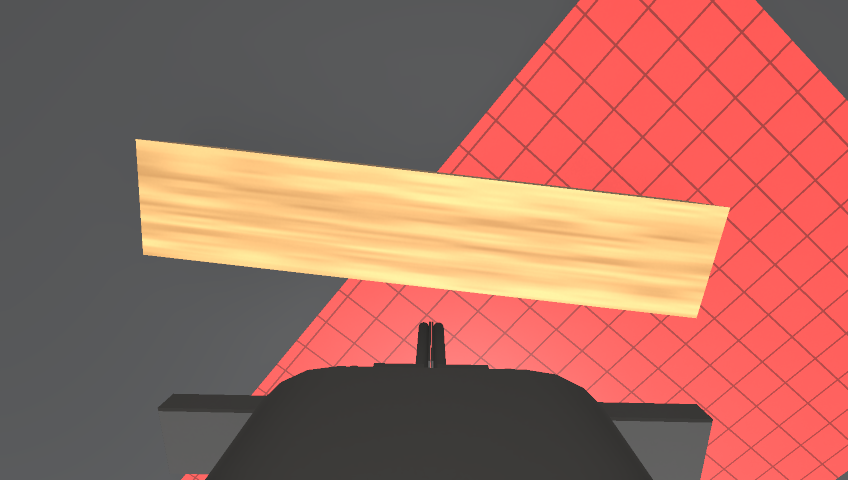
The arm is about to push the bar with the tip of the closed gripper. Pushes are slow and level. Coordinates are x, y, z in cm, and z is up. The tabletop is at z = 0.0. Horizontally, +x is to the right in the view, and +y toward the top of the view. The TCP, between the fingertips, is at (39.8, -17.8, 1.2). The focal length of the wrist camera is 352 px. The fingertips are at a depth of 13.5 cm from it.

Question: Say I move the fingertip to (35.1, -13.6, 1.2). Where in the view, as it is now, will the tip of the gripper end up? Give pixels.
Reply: (302, 226)

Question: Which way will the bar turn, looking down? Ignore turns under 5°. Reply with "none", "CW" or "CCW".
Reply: CW

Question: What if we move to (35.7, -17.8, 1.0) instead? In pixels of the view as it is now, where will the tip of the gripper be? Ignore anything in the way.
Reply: (326, 331)

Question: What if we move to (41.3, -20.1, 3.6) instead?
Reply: (475, 433)
